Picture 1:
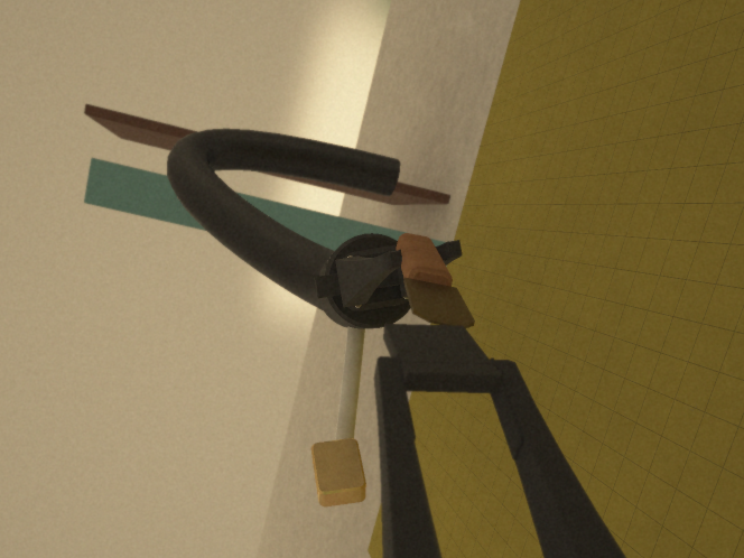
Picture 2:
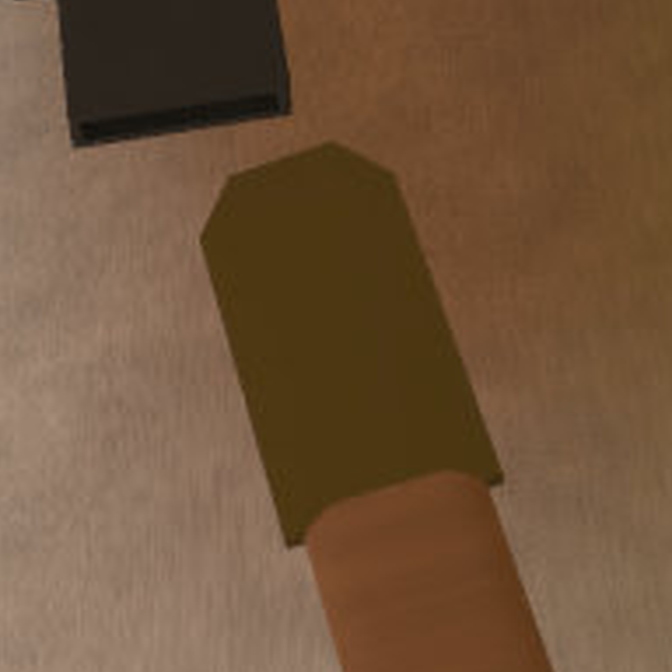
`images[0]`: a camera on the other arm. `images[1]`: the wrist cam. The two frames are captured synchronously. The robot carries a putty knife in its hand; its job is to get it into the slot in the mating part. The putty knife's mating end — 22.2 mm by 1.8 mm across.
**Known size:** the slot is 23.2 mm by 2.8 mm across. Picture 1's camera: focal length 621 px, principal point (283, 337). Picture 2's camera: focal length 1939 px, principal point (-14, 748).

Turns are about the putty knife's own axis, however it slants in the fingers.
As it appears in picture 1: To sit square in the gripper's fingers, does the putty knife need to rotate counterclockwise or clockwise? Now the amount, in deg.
19° counterclockwise
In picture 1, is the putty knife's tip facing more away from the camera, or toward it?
toward
